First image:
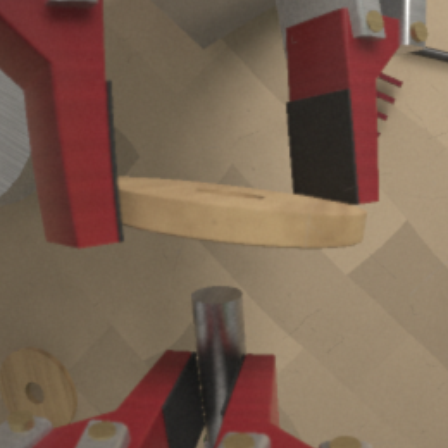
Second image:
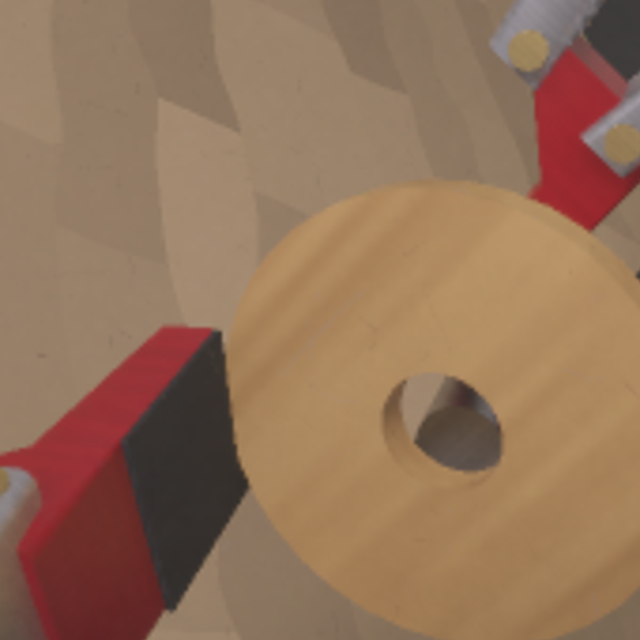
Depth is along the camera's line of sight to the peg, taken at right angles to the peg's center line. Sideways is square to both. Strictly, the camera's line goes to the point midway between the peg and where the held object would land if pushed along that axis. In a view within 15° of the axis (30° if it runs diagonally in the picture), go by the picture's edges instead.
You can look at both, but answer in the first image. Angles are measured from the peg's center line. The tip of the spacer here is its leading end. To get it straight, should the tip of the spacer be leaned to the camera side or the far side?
Lean it 5° to the far side.

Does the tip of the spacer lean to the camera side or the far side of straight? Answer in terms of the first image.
It leans to the camera side, by 5°.

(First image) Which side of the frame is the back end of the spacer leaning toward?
Right

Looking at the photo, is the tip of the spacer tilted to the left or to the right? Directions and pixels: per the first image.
To the left.

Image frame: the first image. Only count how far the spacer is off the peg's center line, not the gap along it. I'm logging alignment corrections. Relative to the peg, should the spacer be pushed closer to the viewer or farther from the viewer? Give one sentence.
It should be pushed farther from the viewer.

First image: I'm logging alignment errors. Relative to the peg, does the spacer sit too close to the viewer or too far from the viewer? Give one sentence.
It sits too close to the viewer.

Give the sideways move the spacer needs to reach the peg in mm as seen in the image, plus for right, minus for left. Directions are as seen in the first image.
-2.8 mm

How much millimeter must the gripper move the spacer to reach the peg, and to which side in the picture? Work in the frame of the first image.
2.8 mm to the left

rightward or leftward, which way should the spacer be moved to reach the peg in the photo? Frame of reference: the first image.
leftward
